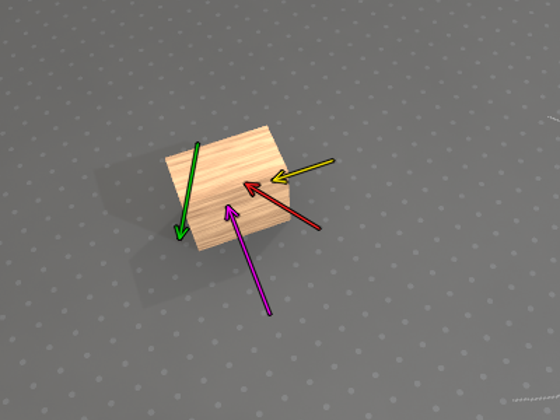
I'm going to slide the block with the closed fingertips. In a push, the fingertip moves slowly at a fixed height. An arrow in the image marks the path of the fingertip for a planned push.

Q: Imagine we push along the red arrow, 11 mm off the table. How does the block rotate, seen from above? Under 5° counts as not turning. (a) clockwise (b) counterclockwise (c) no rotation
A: b
